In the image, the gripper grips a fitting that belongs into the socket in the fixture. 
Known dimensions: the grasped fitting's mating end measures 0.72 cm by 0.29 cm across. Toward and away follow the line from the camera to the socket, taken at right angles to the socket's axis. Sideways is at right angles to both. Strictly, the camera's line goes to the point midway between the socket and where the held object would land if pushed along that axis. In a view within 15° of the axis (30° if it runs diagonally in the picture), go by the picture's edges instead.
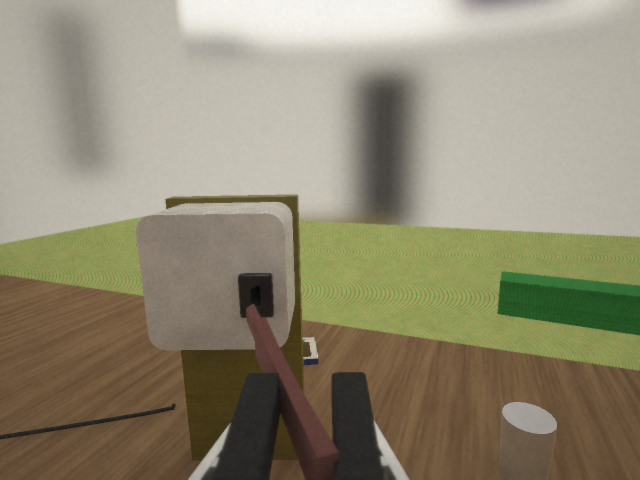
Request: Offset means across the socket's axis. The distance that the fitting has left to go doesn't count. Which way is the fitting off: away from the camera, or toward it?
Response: away
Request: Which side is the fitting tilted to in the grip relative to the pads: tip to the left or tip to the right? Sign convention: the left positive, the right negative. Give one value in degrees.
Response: +20.6
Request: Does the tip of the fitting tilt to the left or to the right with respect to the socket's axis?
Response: Left
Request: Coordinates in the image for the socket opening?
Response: (255, 296)
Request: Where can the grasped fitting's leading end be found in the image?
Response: (250, 314)
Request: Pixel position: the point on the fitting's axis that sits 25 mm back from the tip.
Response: (266, 349)
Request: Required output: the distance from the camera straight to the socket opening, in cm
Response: 14.5 cm
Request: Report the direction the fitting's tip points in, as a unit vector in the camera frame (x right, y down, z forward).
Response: [-0.34, -0.22, 0.91]
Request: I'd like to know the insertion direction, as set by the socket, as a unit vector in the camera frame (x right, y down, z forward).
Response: [0.01, -0.21, 0.98]
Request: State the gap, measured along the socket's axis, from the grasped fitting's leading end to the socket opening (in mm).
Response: 10.7
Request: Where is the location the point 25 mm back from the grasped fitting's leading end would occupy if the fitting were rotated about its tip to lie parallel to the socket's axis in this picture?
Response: (233, 350)
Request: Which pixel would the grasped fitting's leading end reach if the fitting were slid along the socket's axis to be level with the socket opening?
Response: (255, 302)
